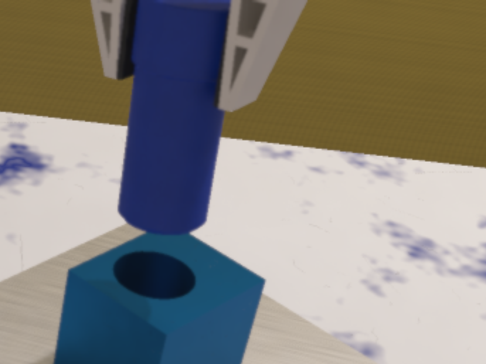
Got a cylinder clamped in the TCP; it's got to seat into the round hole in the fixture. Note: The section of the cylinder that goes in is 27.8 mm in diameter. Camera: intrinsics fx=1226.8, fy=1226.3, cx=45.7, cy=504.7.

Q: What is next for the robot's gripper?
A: Tilt the cylinder's upper end 4° right and 8° toward the camera, pivoting on its tip. Move the cylinder 2 mm right and 12 mm away from the camera. Then slide it straight in.
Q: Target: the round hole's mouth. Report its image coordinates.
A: [154, 274]
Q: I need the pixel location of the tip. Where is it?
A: [161, 219]
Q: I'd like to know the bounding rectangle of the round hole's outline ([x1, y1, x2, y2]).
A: [113, 251, 195, 299]
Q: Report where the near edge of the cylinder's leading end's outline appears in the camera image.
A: [157, 234]
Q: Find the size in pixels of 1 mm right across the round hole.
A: 3.0
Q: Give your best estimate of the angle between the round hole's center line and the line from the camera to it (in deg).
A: 57°
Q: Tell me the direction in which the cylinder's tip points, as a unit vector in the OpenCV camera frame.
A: [-0.08, 0.81, 0.58]
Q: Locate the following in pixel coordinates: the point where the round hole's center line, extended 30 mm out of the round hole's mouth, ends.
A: [171, 195]
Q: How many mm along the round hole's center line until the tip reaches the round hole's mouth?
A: 28 mm
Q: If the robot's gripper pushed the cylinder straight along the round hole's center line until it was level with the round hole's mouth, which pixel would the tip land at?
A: [145, 294]
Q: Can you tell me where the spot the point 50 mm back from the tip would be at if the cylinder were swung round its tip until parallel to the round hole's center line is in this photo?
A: [193, 65]
